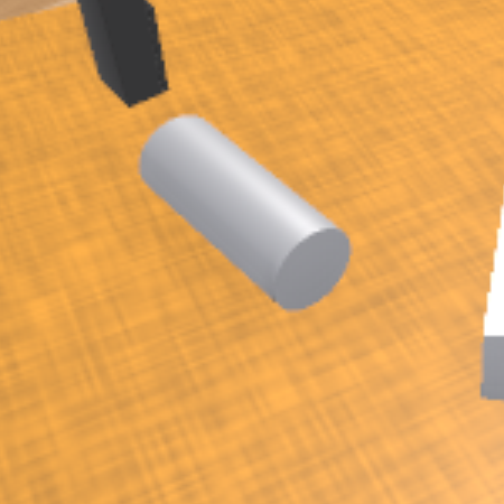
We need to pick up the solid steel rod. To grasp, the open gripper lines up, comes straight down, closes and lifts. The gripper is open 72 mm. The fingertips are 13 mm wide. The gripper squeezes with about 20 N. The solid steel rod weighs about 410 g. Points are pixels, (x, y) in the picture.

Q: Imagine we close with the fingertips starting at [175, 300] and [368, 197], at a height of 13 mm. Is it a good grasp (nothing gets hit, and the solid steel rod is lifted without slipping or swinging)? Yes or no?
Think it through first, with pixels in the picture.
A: Way in: clear.
The fingers overlap it by 17 mm from their tips.
Width at the pads: 29 mm
Once gripped, the pads press on it head-on.
Weight: about 410 g
Center of mass: [241, 208], 20 mm horizontally from the middle of where it's gripped
The pads can hold that.
Answer: Yes
